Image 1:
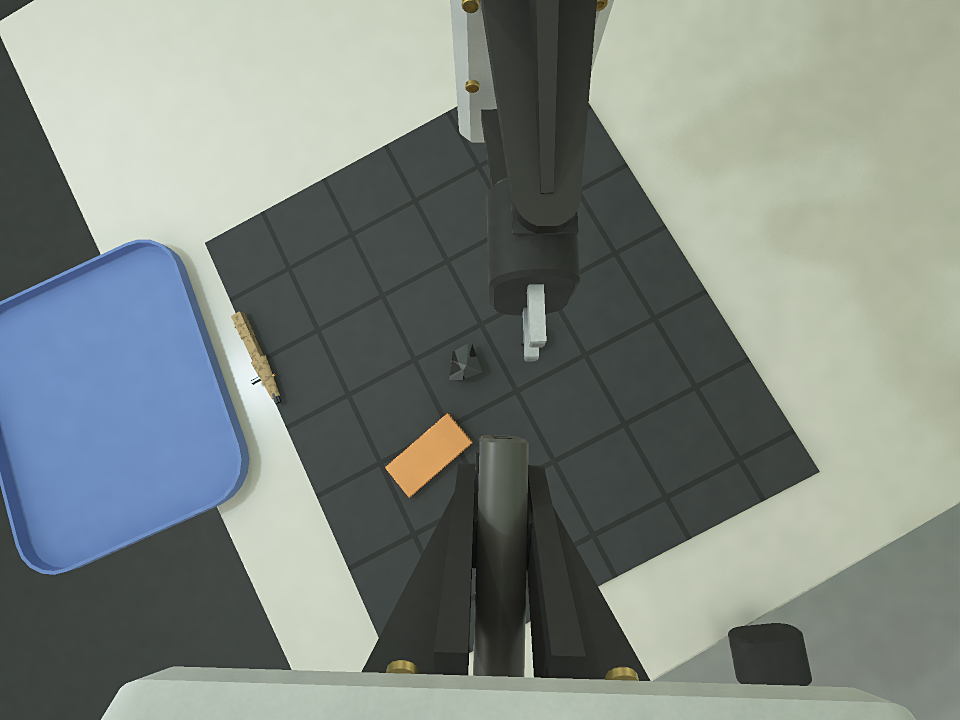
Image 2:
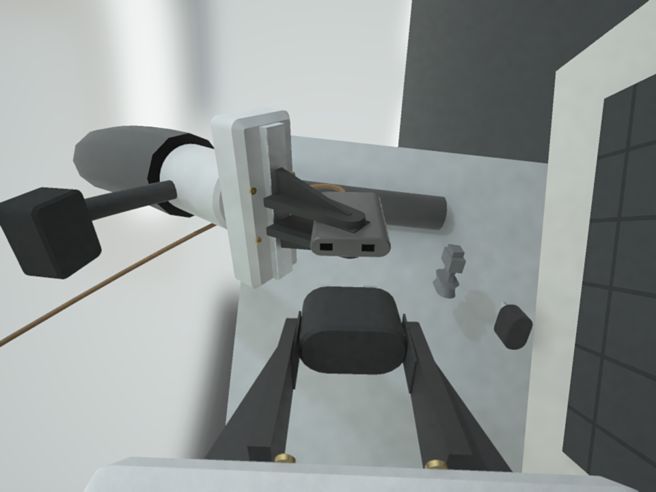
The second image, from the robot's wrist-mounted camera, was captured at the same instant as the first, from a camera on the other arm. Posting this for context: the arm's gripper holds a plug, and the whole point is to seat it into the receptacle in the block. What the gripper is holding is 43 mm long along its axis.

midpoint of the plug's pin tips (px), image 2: [347, 287]
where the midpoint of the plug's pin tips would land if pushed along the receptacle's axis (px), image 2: [346, 261]
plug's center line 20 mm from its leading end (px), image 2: [349, 313]
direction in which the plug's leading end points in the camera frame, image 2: [-0.01, -0.46, 0.89]
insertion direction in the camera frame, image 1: [-0.03, 0.99, -0.12]
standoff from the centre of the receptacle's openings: 23 mm
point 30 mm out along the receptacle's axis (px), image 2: [347, 281]
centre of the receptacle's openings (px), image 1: [501, 437]
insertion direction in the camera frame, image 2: [0.04, -0.51, 0.86]
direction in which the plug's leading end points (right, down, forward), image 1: [0.02, 0.99, -0.17]
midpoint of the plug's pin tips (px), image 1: [534, 353]
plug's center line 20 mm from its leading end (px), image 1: [531, 284]
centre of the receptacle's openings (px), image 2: [347, 247]
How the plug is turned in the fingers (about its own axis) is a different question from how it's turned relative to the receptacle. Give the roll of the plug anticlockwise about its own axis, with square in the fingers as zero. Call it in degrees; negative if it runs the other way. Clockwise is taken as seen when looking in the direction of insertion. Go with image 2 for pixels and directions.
-2
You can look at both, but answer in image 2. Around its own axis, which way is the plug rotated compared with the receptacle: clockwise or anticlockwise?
clockwise
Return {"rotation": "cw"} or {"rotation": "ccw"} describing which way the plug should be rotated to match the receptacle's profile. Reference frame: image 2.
{"rotation": "ccw"}
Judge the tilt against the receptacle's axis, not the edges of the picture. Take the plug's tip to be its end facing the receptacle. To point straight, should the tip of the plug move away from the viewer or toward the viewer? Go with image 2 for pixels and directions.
toward
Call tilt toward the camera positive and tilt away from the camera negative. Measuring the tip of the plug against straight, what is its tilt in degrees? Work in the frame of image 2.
-3°
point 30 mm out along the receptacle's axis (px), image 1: [503, 328]
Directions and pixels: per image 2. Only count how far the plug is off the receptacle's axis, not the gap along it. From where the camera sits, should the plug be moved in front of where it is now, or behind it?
in front
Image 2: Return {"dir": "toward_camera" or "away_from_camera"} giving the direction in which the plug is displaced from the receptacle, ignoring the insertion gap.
{"dir": "away_from_camera"}
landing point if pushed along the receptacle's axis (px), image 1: [533, 438]
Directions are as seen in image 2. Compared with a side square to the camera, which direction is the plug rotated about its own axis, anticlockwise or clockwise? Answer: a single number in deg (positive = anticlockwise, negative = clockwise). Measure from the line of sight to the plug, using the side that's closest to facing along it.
-8
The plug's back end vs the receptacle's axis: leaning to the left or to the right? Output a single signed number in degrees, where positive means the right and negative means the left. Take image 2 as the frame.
3
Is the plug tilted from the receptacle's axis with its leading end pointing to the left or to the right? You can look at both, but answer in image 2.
left
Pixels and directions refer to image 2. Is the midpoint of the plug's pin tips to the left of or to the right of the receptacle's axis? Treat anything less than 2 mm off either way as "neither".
neither
